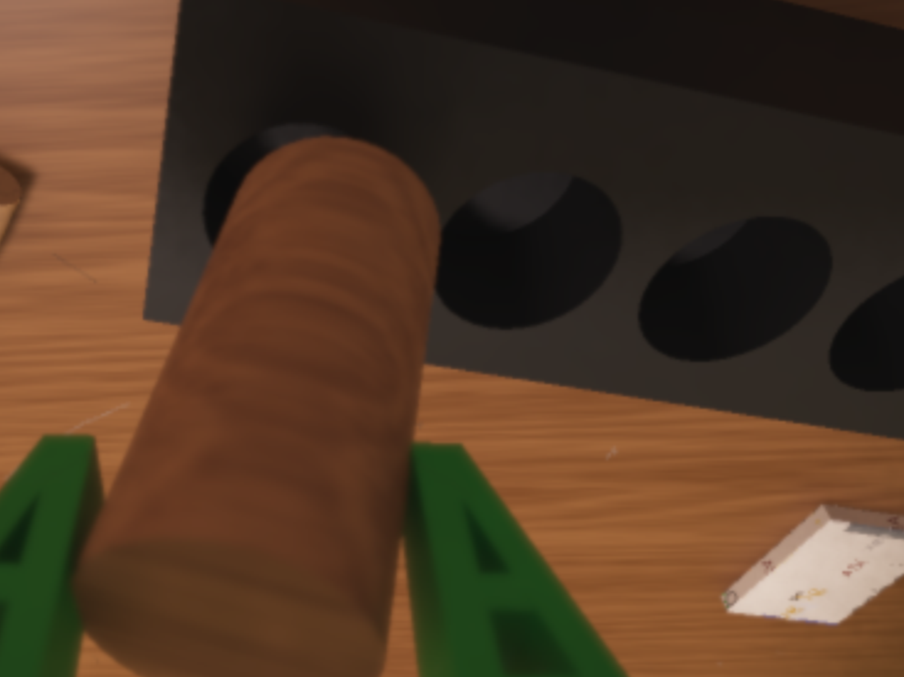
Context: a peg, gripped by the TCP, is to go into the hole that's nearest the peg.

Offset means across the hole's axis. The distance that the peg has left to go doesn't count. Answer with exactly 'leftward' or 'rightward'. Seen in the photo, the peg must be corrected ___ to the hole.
leftward
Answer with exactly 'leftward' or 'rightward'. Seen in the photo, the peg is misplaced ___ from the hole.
rightward
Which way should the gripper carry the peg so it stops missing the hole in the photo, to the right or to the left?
It should carry it to the left.
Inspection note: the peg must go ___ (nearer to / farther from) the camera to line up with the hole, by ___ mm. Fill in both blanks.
Farther from, 4 mm
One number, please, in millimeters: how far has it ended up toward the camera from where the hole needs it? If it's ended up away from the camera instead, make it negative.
+4 mm
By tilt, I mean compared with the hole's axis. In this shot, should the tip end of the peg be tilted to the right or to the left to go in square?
It should be tilted to the left.
